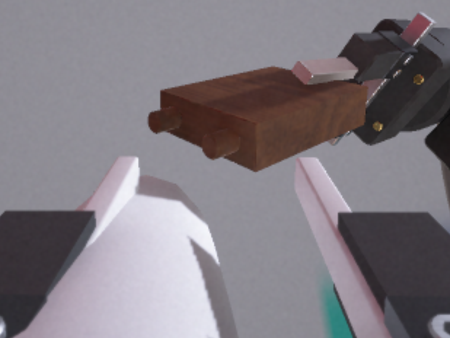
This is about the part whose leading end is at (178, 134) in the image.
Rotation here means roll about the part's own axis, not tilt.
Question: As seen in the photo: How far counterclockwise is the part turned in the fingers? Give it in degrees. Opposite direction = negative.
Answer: 30
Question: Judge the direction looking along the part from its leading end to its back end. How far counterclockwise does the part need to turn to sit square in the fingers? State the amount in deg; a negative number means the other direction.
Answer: -30
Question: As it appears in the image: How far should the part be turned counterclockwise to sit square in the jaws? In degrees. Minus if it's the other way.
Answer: -30
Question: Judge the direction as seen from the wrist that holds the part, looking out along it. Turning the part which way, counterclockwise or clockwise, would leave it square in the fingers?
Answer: counterclockwise
